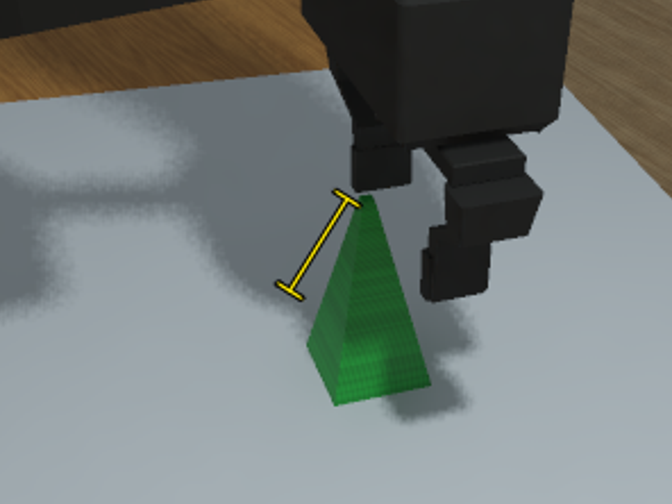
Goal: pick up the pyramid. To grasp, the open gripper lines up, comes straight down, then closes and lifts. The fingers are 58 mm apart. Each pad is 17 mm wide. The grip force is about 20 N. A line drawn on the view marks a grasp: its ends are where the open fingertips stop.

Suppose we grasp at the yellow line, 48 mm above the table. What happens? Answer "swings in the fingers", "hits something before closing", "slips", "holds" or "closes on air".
slips
